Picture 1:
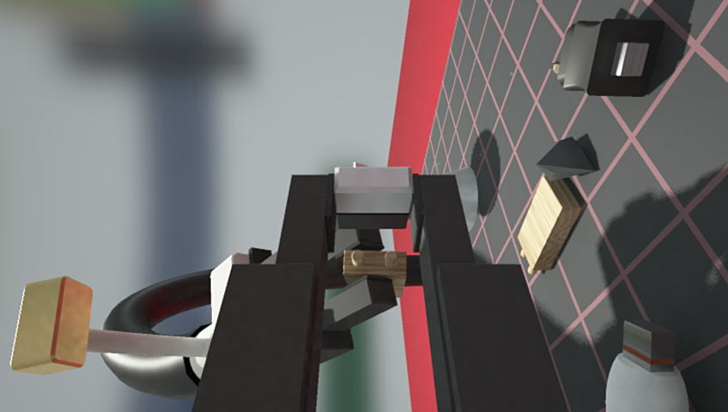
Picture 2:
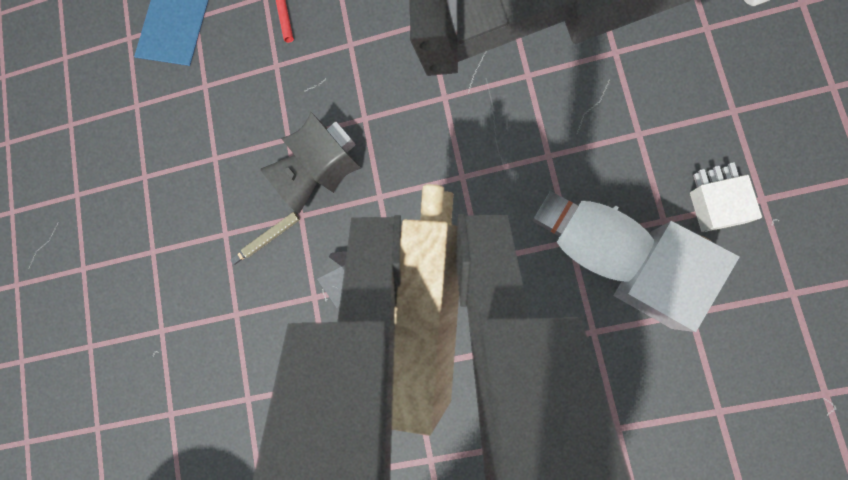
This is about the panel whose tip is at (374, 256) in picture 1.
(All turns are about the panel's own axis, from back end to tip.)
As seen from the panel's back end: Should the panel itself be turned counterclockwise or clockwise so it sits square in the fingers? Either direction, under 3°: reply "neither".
clockwise

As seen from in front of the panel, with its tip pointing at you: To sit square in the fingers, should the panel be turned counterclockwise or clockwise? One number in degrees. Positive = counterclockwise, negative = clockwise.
+13.8

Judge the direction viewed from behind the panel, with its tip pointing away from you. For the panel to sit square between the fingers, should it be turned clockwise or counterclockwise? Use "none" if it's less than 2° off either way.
clockwise
